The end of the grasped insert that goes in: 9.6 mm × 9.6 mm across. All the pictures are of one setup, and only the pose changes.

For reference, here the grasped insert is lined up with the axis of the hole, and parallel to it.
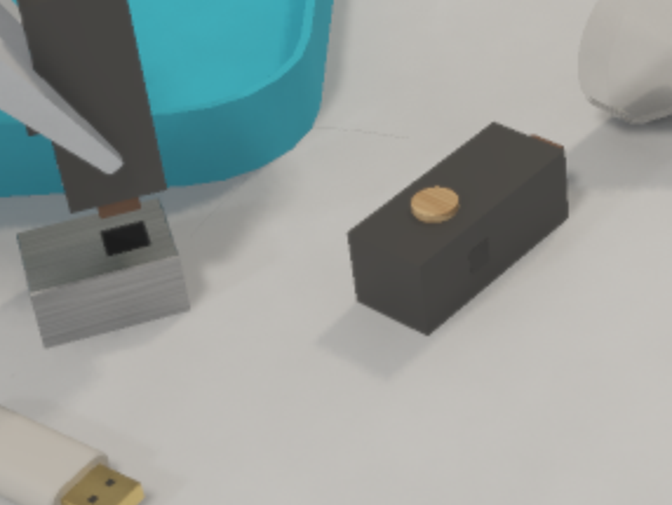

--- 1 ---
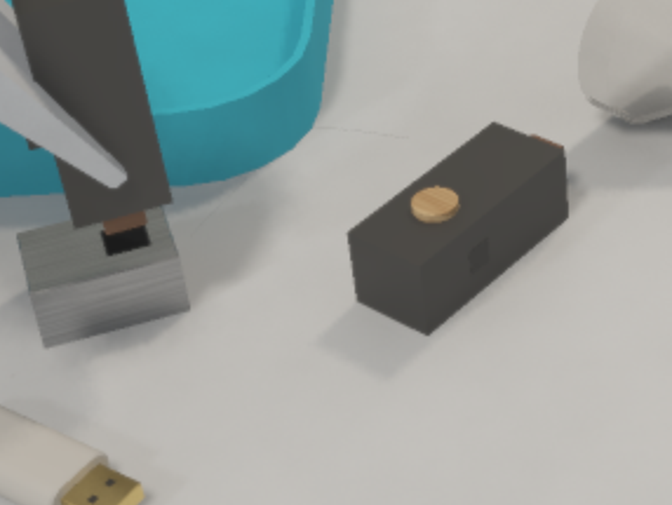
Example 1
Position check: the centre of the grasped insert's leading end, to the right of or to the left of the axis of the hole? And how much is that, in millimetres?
right, 0.6 mm

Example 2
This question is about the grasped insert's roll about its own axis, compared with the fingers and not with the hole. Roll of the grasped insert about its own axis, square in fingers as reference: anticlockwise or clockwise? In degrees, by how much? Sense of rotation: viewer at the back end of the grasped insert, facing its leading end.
0°

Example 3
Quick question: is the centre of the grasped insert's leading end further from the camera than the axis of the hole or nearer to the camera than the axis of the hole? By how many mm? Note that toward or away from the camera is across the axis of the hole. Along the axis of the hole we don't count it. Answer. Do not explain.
nearer, 10.3 mm
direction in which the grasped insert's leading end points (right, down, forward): [0.11, 0.83, 0.55]

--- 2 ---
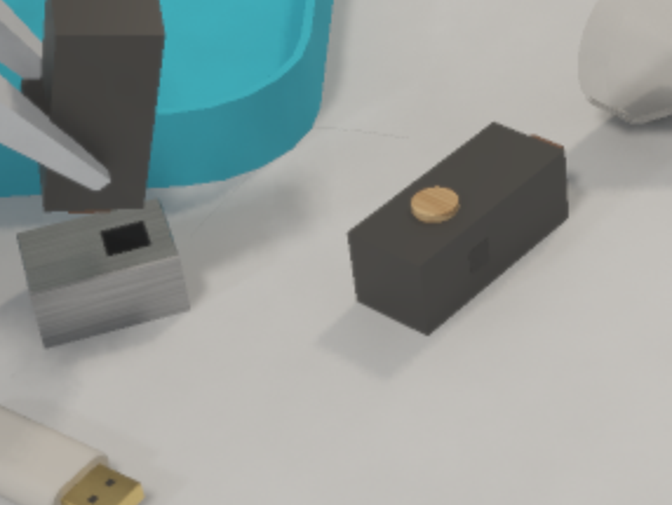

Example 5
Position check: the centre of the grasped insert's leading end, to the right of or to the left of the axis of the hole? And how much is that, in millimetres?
left, 6.4 mm

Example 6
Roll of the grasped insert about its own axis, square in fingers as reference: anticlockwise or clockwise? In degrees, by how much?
anticlockwise, 1°
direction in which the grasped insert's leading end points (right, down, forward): [-0.21, 0.69, 0.70]

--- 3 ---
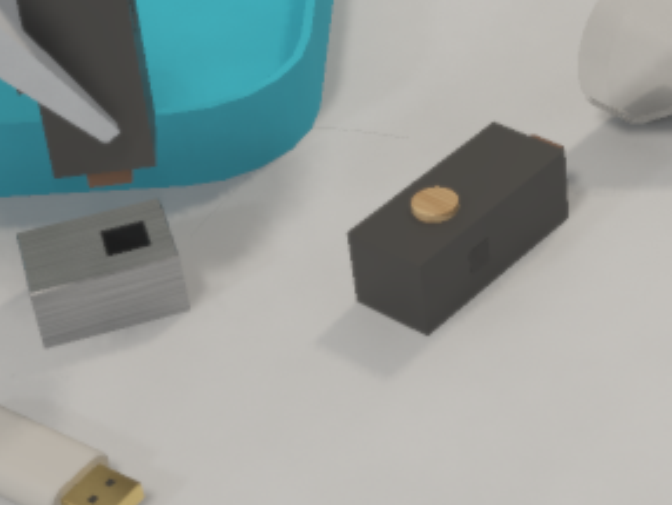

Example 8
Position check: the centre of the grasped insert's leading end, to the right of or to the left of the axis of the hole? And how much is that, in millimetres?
right, 0.1 mm

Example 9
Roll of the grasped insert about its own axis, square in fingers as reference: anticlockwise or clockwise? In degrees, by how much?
clockwise, 10°

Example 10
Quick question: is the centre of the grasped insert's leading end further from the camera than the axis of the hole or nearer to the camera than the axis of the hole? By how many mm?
nearer, 6.1 mm
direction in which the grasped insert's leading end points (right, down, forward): [0.04, 0.82, 0.57]

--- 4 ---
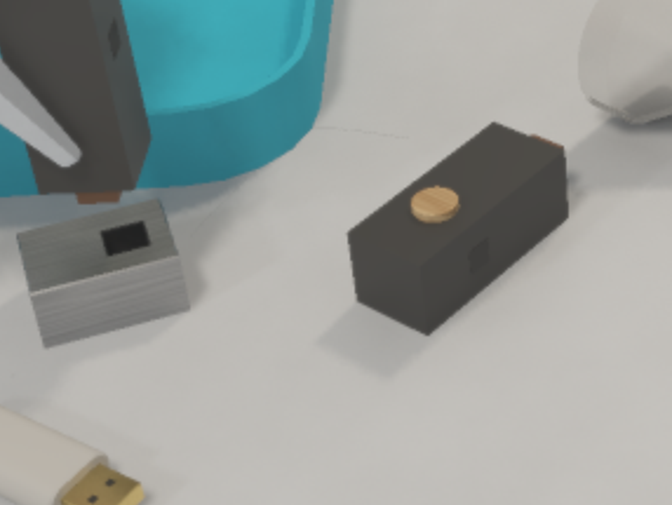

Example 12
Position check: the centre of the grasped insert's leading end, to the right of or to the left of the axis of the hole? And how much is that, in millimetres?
left, 2.6 mm

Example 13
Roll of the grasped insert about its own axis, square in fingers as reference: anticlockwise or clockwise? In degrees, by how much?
anticlockwise, 6°

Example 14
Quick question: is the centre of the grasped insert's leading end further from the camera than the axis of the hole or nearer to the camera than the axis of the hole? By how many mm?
further, 4.0 mm
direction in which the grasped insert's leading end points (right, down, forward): [0.08, 0.81, 0.58]

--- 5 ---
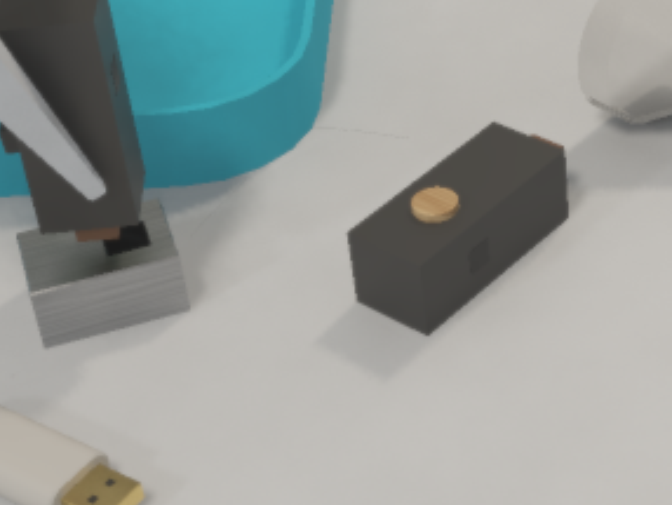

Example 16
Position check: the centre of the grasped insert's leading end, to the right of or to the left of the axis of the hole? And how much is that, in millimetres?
left, 5.1 mm

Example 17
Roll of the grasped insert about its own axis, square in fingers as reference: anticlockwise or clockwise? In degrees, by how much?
clockwise, 14°

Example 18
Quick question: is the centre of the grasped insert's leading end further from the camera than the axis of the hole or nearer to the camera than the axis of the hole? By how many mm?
nearer, 0.8 mm
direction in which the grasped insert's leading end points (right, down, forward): [0.07, 0.81, 0.58]

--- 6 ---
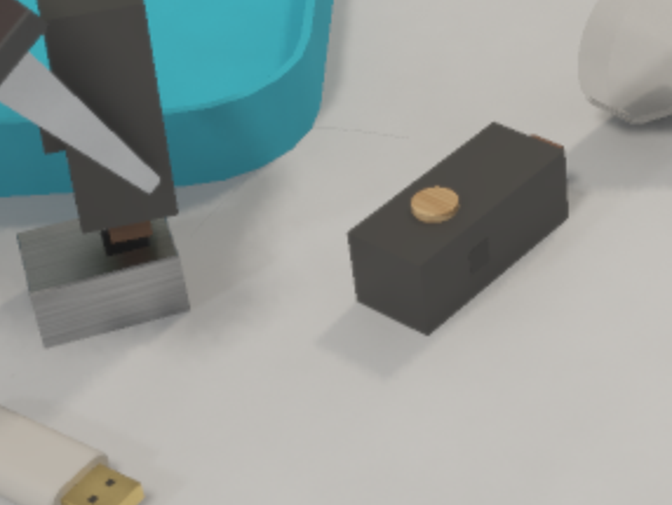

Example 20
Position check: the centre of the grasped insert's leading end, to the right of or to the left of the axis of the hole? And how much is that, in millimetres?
right, 1.4 mm

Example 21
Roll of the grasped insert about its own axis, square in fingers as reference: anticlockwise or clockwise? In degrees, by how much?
clockwise, 24°

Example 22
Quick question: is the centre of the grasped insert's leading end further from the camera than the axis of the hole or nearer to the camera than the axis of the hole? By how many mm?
further, 1.1 mm
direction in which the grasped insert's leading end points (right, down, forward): [0.06, 0.86, 0.50]
